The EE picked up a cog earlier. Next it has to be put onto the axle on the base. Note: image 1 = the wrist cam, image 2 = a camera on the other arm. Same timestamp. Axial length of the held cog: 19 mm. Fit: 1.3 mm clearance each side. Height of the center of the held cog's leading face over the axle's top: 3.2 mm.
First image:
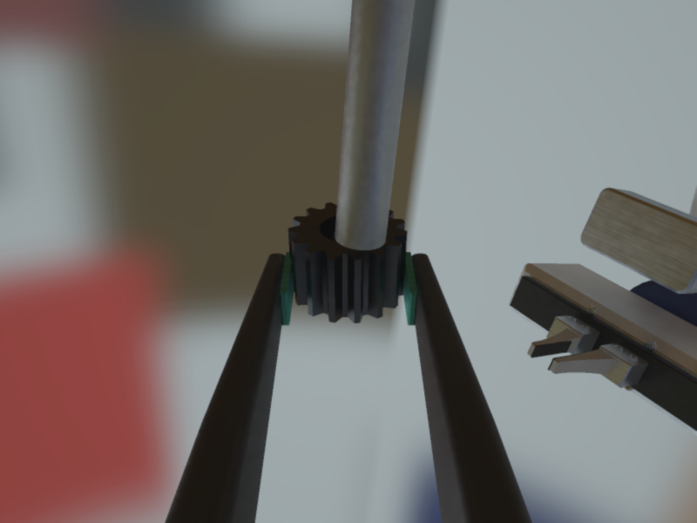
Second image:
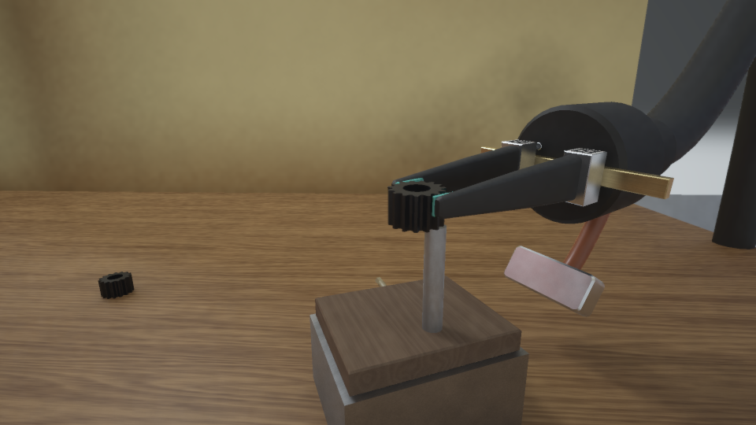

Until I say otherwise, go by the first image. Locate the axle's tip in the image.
[360, 238]
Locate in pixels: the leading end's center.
[347, 227]
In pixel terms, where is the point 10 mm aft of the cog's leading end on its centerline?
[347, 261]
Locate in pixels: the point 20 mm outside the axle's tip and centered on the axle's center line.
[353, 310]
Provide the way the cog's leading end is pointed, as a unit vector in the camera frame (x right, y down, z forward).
[0.00, -0.84, -0.54]
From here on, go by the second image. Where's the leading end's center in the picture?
[415, 222]
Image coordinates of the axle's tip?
[435, 225]
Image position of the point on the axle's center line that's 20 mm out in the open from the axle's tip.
[436, 189]
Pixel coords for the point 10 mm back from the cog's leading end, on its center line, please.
[416, 204]
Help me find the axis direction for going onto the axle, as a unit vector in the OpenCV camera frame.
[0.01, 0.97, 0.24]
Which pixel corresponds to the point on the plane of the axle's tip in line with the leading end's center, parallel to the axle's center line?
[415, 227]
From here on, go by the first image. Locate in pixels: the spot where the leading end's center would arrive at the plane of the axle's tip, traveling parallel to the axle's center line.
[348, 216]
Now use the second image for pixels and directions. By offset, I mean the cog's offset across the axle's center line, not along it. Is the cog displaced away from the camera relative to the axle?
No
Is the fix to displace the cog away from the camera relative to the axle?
Yes
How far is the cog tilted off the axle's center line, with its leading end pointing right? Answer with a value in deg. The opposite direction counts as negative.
-0.2
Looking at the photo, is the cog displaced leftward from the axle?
Yes
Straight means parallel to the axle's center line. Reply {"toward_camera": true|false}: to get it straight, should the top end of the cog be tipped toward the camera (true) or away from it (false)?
{"toward_camera": false}
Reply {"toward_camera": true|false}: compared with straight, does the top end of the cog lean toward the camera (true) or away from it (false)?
{"toward_camera": true}
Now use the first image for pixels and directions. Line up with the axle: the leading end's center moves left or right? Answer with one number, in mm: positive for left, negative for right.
-3.2
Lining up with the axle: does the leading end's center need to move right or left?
right
